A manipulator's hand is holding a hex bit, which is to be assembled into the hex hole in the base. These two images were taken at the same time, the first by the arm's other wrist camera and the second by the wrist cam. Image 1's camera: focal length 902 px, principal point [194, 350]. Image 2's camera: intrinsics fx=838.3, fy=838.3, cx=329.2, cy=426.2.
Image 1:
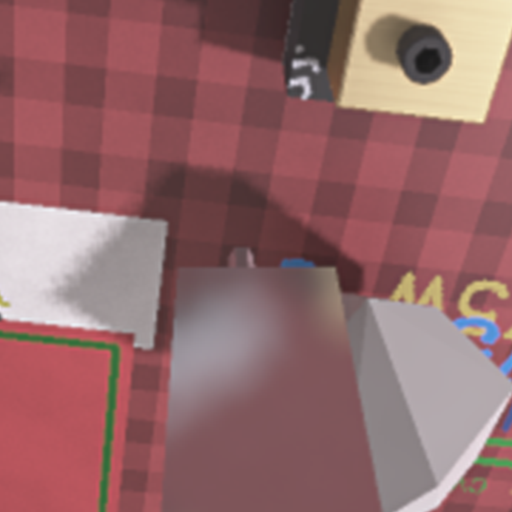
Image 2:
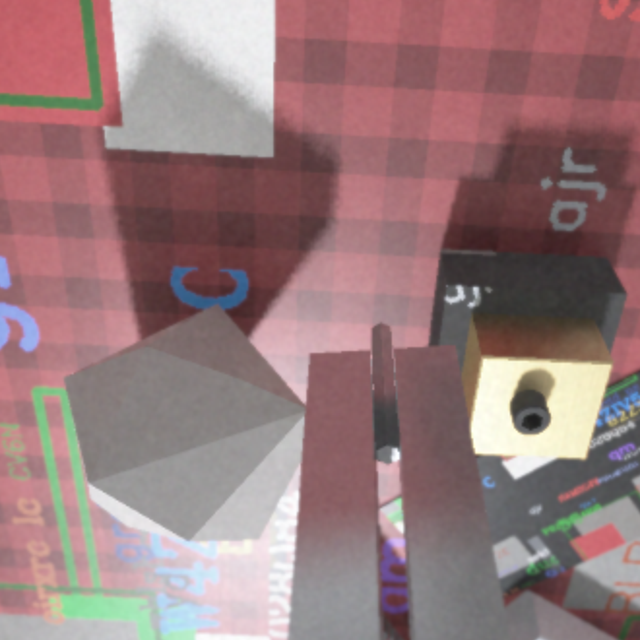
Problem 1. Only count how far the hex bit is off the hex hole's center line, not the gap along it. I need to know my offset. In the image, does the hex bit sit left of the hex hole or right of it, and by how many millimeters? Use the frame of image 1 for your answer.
Left of it, 35 mm
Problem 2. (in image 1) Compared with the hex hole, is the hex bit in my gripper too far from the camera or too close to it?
It's too far from the camera.
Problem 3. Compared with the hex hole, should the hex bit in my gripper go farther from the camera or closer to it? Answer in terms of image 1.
It should go closer to the camera.
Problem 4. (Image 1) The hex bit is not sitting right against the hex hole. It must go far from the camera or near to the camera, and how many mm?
Near to the camera, by 21 mm.
